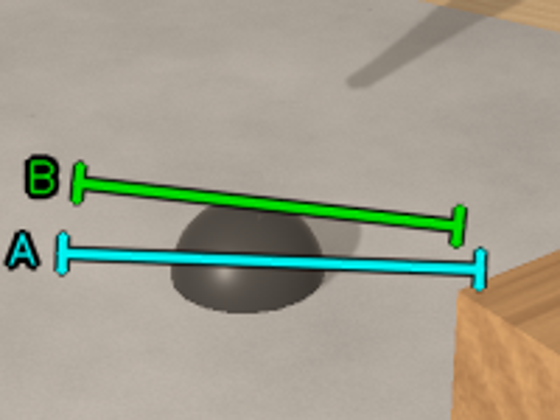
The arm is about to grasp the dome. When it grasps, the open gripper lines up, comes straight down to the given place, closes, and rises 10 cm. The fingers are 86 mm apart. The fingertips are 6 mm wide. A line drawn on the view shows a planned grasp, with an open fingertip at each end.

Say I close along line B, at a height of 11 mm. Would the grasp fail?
Yes.
